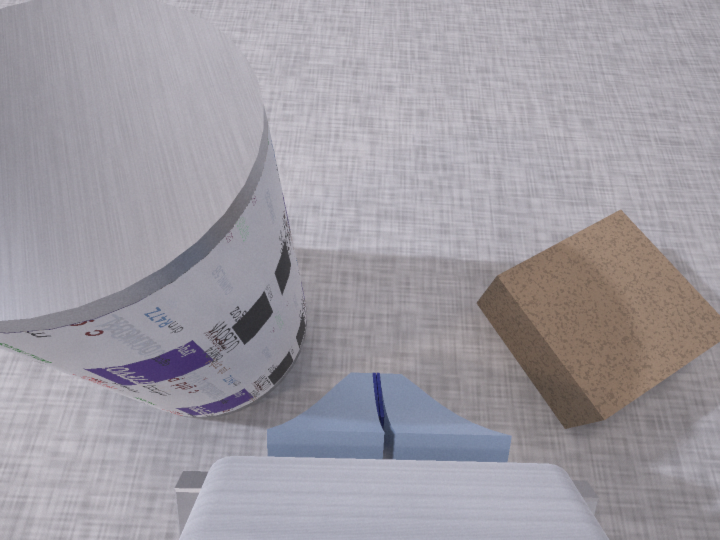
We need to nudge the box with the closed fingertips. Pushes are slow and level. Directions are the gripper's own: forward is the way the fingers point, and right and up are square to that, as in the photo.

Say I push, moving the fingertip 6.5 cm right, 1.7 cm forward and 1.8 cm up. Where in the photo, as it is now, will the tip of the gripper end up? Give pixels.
[551, 324]

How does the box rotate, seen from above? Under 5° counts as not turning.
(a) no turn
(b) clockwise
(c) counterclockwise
a

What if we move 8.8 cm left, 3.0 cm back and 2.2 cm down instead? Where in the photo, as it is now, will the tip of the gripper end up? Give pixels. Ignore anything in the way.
[66, 506]
